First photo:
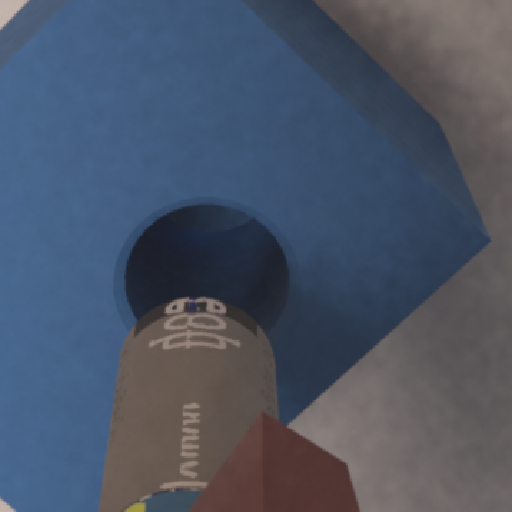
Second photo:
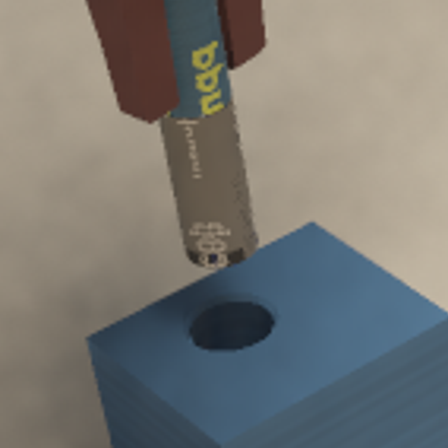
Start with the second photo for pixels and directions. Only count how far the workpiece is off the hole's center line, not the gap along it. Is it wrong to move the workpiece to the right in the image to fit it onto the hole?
Yes
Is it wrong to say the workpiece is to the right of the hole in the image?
No
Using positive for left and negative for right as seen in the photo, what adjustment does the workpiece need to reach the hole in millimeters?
+1 mm
